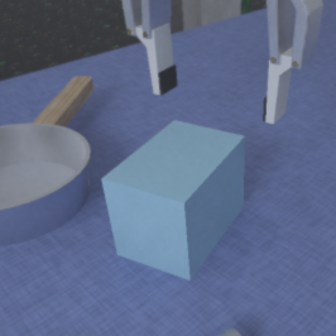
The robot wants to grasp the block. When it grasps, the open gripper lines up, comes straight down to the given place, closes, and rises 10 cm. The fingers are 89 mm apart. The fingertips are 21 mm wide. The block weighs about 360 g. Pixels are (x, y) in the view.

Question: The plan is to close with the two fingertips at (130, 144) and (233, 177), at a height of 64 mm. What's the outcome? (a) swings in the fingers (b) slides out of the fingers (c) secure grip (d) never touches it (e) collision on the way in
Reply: c
